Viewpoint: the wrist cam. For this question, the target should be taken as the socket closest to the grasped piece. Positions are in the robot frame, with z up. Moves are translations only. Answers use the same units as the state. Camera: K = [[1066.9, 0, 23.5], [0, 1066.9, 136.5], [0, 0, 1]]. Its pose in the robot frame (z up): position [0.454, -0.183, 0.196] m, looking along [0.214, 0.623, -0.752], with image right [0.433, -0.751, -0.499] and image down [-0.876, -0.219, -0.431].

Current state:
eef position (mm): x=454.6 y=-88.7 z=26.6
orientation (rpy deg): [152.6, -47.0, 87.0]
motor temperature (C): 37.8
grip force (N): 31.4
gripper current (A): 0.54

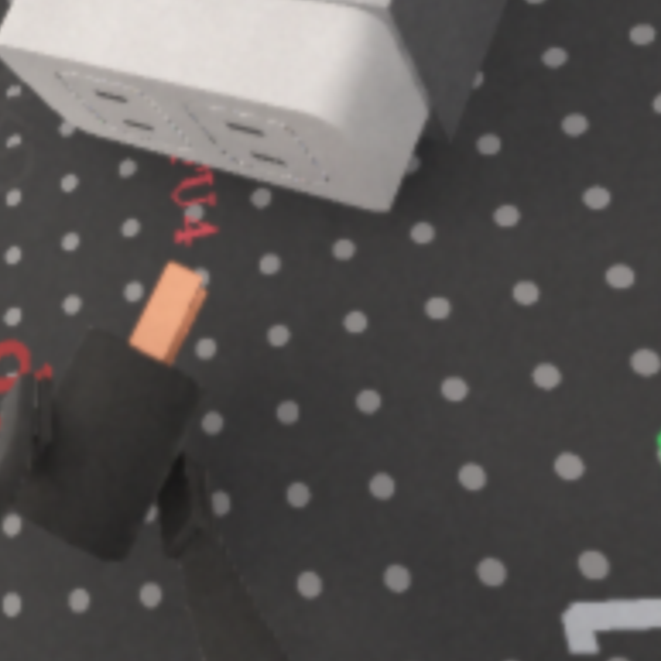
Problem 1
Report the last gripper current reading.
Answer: 0.54 A
